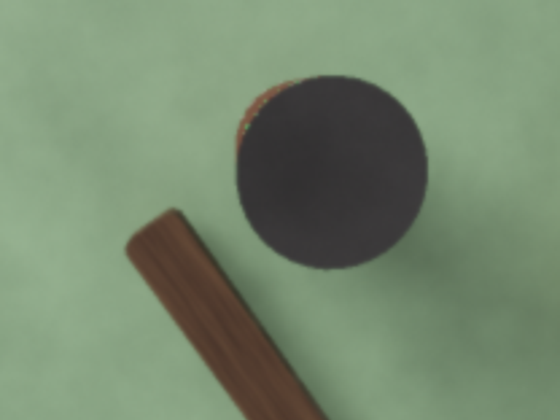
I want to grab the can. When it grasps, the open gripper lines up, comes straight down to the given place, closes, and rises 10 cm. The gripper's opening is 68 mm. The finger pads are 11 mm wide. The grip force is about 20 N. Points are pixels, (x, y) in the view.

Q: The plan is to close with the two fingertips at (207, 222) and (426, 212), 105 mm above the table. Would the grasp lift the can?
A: Yes
